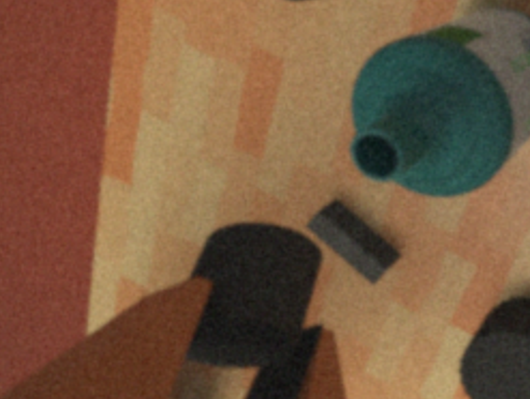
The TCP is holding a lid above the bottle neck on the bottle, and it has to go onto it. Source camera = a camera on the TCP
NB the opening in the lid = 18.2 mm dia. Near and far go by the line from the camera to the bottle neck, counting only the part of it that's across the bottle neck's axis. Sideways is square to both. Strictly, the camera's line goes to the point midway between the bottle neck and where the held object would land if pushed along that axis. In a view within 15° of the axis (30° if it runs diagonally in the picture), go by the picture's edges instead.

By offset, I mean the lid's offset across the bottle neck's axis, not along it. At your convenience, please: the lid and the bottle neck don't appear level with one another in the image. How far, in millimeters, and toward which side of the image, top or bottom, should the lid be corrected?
Toward the top, 4.0 mm
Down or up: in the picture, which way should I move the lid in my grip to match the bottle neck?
up
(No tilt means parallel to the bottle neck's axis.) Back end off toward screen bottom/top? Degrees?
Toward screen bottom, 31°
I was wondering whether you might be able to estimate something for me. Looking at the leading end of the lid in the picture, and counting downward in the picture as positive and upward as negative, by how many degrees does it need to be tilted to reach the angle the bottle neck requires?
+31°
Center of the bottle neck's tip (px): (376, 156)
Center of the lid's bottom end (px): (266, 251)
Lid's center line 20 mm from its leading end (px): (232, 343)
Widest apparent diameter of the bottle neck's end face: 60 px
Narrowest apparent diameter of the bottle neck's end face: 47 px
